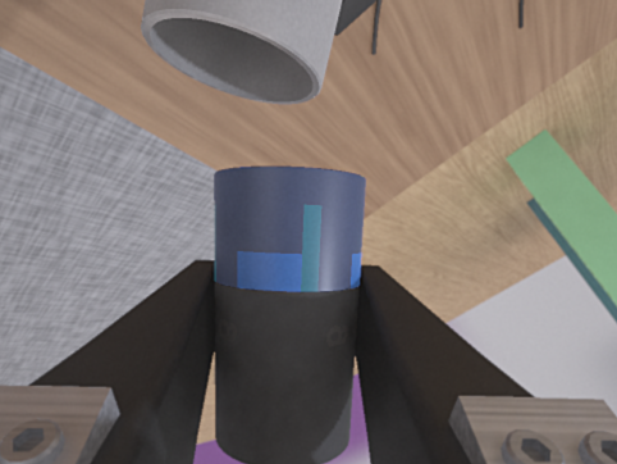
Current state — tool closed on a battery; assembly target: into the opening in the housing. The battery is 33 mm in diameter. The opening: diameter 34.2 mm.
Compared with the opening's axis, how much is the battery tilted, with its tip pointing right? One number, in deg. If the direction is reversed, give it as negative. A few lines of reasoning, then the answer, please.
Tip at (290, 176)
50 mm back along its center line: (283, 391)
If it were straight, that would be at (241, 388)
The difference has a component of 42.5 px right
At about 4.13 px/mm, that's 42.5 / 4.13 = 10.3 mm
Its back end leans asin(10.3 / 50) = 12° that way, so its tip points left
Answer: -12
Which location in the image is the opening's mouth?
(234, 67)
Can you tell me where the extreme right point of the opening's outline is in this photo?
(311, 91)
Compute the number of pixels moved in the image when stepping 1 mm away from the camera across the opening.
1.9
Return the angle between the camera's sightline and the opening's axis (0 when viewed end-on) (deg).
71 degrees
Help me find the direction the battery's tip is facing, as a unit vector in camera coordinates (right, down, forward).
[0.03, -0.98, -0.19]
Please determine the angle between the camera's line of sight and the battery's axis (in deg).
83 degrees
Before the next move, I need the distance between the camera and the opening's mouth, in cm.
10.1 cm
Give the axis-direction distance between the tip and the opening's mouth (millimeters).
18.7 mm
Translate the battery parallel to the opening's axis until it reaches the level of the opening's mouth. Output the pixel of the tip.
(310, 87)
